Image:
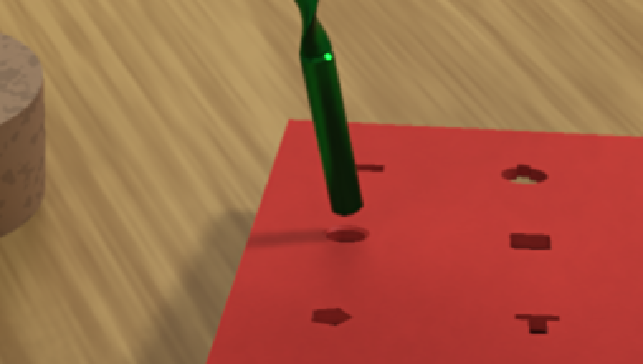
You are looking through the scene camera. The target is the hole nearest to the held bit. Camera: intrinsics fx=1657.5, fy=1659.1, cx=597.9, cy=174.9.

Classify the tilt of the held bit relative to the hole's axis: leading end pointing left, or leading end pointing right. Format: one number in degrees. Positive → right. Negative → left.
11.2
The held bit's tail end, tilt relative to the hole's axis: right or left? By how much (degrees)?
left, 11.2°
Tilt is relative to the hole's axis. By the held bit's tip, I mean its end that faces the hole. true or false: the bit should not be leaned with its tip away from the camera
true
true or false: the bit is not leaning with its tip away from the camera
false
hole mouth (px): (346, 233)
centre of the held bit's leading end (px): (347, 209)
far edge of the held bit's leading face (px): (347, 203)
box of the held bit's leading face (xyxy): [334, 203, 361, 216]
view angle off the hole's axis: 68.2°
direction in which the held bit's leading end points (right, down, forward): [0.10, 0.87, 0.48]
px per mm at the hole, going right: 6.8
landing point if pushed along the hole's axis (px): (347, 233)
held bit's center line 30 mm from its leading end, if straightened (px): (353, 11)
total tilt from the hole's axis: 14.0°
